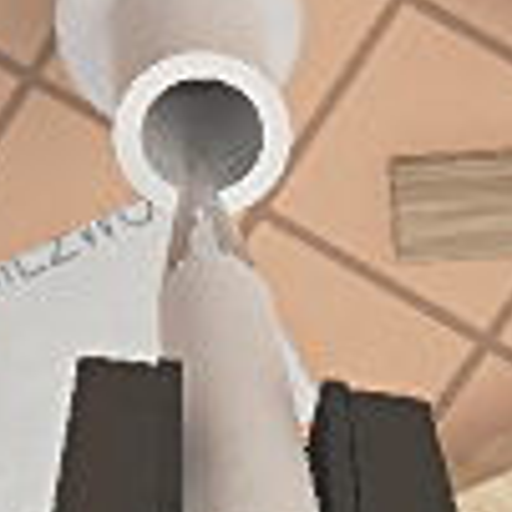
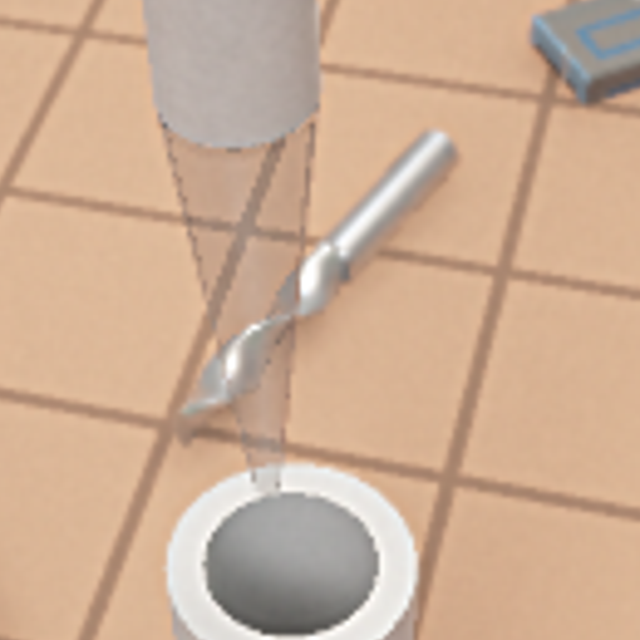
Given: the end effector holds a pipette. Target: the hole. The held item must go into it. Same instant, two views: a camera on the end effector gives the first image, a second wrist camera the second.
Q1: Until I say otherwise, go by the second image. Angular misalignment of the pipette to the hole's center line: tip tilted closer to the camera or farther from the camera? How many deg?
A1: 0 deg
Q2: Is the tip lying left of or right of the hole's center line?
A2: left
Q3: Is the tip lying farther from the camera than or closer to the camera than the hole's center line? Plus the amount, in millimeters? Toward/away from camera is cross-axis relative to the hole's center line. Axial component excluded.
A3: 0 mm
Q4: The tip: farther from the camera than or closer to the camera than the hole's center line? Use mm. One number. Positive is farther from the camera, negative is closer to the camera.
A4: 0
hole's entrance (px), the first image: [202, 135]
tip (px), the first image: [193, 164]
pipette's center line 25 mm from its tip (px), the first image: [206, 252]
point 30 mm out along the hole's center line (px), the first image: [221, 234]
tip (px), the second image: [266, 486]
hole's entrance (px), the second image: [290, 562]
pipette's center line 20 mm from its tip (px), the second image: [252, 298]
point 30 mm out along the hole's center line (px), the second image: [278, 293]
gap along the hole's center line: 10 mm
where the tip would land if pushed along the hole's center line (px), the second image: [271, 566]
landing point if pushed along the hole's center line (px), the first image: [188, 134]
